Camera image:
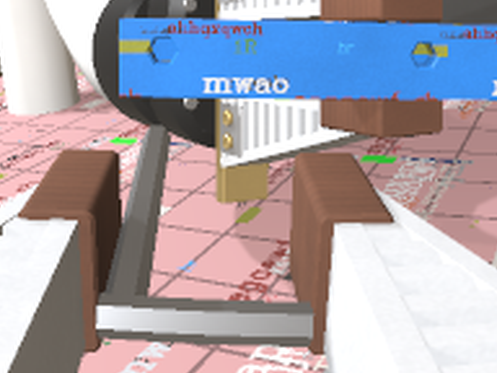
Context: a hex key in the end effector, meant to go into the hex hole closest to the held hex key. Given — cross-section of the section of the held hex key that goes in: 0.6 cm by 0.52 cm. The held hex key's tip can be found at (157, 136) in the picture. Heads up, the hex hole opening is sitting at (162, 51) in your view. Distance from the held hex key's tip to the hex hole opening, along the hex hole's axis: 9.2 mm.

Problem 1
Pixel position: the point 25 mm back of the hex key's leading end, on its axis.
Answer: (148, 182)
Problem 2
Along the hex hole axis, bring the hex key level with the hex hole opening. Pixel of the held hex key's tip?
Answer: (160, 129)
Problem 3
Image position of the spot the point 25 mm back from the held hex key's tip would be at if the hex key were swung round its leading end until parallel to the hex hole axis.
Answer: (147, 162)
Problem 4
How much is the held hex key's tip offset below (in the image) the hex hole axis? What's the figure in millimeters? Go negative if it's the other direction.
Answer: 17.9
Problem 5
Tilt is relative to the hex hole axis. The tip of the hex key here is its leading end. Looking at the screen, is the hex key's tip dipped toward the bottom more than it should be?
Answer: No
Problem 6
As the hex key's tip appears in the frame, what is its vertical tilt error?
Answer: Tip tilted up
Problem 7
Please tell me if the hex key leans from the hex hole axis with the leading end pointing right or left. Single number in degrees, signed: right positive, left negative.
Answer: 0
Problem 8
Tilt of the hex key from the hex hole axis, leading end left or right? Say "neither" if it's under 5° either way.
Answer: neither
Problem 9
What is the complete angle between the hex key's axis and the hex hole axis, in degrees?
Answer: 9
